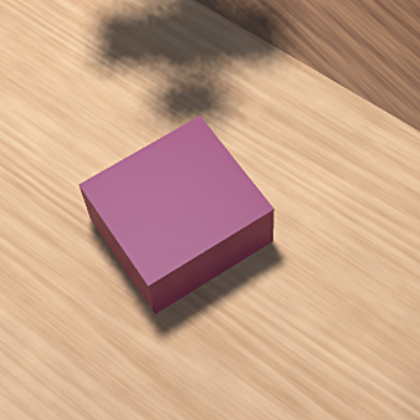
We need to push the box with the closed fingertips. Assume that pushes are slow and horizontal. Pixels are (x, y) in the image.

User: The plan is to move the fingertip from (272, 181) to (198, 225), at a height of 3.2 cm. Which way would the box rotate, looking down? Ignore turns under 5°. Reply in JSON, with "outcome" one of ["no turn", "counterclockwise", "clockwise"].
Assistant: {"outcome": "clockwise"}

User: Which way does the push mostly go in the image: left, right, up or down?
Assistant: left
